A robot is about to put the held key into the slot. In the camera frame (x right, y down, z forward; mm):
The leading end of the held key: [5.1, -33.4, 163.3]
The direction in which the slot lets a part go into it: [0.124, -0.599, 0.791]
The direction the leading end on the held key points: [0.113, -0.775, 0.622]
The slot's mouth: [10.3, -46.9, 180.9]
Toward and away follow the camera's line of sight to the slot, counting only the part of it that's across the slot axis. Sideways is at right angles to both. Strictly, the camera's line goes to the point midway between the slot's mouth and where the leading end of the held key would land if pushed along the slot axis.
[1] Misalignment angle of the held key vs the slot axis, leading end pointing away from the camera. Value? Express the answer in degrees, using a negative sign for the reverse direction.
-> -14
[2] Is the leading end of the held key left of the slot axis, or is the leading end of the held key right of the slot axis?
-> left
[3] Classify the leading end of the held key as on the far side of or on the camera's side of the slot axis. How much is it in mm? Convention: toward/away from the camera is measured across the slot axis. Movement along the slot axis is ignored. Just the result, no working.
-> far side, 0.5 mm
